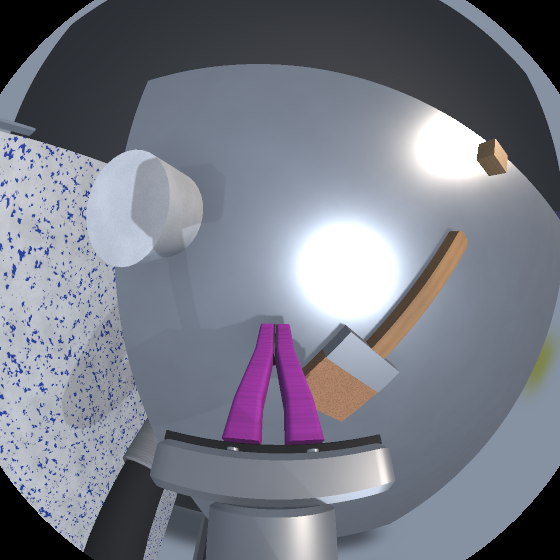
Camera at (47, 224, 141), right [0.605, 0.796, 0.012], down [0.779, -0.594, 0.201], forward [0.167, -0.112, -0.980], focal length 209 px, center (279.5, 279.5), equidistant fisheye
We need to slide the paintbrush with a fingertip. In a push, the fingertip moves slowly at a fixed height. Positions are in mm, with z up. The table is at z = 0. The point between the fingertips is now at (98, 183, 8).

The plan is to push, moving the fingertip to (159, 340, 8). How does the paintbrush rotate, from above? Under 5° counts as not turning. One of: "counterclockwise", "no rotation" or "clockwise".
clockwise
